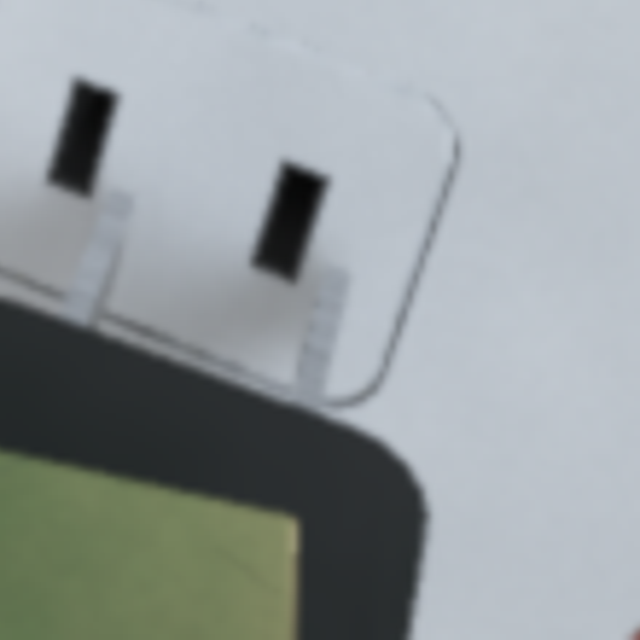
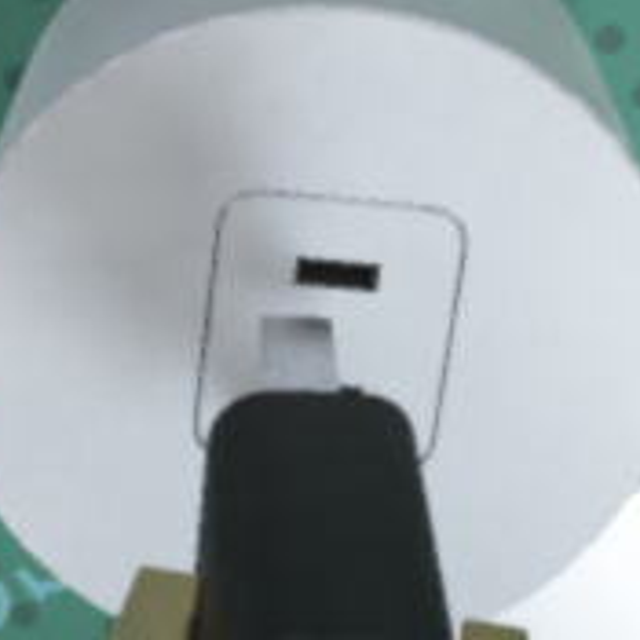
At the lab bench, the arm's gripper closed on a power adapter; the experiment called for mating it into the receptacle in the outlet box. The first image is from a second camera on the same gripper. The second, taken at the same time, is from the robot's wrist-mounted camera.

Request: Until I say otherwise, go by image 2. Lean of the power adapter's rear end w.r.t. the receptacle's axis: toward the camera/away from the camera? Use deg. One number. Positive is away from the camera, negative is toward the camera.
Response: +2
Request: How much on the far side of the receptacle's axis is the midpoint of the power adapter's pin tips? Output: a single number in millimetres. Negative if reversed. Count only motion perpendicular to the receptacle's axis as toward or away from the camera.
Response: +3.1
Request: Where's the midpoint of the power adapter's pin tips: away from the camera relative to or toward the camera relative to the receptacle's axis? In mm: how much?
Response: Away, 3.1 mm
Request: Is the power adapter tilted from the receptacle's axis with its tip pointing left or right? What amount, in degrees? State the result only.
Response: Left, 3°
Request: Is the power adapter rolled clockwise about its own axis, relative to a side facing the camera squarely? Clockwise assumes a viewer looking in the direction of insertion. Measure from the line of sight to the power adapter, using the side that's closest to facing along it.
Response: Yes
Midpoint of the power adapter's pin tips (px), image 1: (219, 272)
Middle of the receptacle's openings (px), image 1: (185, 179)
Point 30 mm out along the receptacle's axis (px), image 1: (21, 573)
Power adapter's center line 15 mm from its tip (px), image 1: (162, 449)
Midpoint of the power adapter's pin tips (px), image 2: (288, 381)
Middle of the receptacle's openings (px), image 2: (328, 336)
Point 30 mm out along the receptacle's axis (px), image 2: (337, 583)
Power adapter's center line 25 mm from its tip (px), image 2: (306, 600)
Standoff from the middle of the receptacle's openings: 2.2 mm
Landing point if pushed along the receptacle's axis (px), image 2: (288, 366)
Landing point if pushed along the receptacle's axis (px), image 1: (228, 248)
